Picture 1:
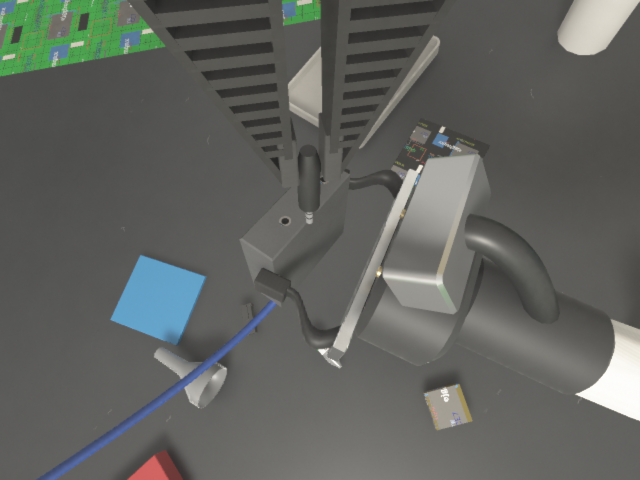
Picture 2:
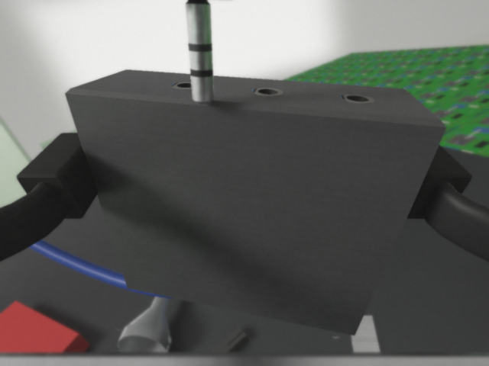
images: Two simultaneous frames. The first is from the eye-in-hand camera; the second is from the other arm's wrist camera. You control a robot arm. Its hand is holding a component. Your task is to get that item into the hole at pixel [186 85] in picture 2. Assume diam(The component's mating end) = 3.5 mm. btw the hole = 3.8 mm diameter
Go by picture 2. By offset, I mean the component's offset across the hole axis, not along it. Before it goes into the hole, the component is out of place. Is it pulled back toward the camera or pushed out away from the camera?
Pulled back
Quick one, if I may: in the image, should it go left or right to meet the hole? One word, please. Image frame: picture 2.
left
